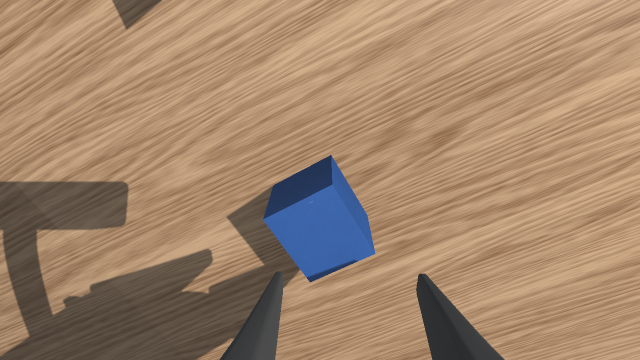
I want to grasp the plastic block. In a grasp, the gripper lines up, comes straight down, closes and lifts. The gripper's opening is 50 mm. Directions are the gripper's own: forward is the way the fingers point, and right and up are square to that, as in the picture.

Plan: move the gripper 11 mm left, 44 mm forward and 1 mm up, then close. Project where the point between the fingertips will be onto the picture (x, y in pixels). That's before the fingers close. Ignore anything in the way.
(320, 216)

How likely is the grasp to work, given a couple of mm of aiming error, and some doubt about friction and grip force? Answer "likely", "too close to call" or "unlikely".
too close to call

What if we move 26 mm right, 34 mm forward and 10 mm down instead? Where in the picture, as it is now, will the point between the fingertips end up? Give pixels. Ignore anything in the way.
(400, 247)

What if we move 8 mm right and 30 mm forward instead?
(363, 235)

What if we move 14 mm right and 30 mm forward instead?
(377, 235)

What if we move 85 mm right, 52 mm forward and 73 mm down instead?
(483, 319)

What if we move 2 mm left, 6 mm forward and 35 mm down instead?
(340, 335)
